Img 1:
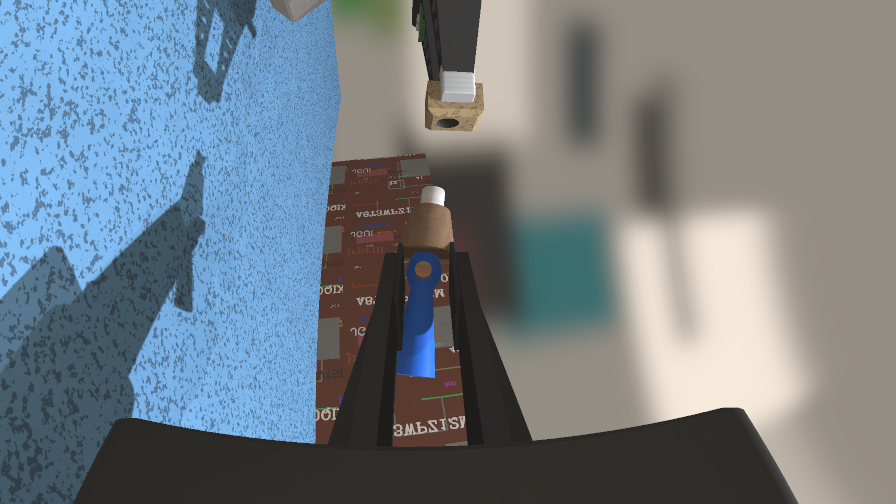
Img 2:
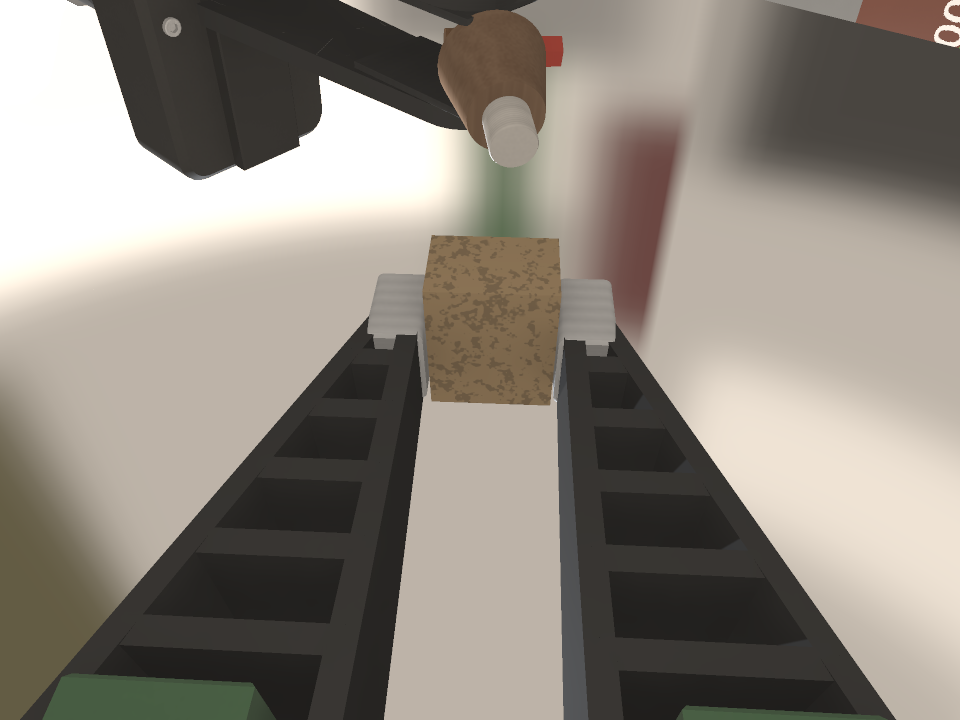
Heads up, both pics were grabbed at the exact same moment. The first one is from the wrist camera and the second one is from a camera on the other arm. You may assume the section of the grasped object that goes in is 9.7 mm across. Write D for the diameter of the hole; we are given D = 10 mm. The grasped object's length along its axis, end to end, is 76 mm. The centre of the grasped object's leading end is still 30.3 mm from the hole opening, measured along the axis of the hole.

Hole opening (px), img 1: (447, 123)
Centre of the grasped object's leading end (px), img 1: (433, 191)
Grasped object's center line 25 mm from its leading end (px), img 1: (426, 246)
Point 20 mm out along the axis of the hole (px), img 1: (448, 165)
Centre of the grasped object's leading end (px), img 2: (514, 147)
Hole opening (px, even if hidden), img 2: (491, 273)
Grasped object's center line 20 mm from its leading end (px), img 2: (498, 87)
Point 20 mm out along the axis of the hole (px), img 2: (495, 206)
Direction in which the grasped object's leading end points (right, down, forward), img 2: [0.14, 0.80, -0.58]
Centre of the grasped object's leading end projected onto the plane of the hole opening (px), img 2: (510, 243)
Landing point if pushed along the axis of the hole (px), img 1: (432, 125)
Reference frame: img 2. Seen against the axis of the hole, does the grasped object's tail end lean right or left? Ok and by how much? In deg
11° left
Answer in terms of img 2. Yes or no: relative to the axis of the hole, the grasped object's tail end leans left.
Yes
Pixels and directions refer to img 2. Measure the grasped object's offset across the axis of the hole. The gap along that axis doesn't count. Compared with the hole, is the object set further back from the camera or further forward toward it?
Further forward
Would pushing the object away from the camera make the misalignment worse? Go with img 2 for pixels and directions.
No
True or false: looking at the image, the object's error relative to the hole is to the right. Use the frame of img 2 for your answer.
True
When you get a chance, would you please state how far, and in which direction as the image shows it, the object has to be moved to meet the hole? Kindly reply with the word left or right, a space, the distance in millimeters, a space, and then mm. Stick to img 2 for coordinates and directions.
left 2.9 mm
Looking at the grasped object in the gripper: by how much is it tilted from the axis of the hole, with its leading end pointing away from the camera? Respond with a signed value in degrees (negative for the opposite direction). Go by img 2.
8
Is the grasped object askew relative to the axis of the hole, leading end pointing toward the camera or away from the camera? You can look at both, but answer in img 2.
Away
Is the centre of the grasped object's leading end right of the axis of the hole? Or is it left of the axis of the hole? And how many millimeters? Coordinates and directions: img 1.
6.5 mm left
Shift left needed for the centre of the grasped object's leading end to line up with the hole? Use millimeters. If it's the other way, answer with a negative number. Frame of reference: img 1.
-6.5
